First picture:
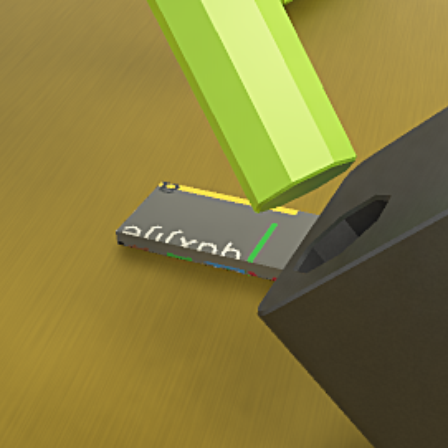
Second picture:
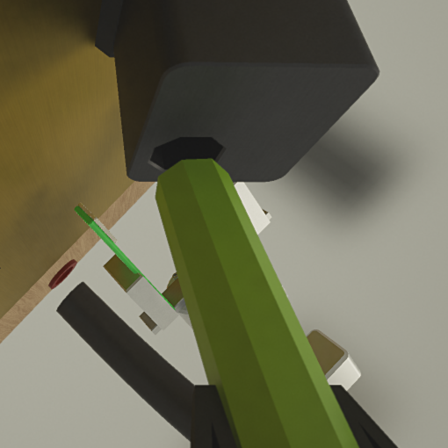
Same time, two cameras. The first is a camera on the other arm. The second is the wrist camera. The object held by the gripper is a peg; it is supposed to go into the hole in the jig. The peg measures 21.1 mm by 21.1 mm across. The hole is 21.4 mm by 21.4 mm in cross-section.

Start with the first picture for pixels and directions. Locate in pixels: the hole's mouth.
(341, 233)
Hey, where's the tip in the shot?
(306, 187)
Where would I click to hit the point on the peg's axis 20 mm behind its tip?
(258, 92)
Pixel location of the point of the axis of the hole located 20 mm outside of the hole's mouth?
(275, 151)
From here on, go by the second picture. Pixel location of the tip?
(190, 184)
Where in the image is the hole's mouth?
(186, 155)
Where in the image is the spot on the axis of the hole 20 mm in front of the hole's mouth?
(196, 214)
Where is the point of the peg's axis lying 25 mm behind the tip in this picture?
(215, 249)
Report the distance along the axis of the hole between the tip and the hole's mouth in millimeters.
11 mm
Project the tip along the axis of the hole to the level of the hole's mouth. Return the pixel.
(185, 152)
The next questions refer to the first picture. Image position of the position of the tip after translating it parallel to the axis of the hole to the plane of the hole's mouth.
(340, 230)
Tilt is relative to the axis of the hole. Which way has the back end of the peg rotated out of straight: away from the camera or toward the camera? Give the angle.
Away from the camera, 17°
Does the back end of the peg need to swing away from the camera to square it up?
No
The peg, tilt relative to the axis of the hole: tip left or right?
left
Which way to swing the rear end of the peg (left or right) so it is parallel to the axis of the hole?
left
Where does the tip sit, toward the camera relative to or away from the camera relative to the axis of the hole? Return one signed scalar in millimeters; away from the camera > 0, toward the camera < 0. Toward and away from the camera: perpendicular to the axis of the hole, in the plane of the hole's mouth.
2
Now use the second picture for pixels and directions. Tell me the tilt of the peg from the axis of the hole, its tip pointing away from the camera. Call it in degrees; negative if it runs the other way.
19
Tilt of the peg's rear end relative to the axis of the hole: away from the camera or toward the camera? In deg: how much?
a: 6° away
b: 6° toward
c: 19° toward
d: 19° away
c
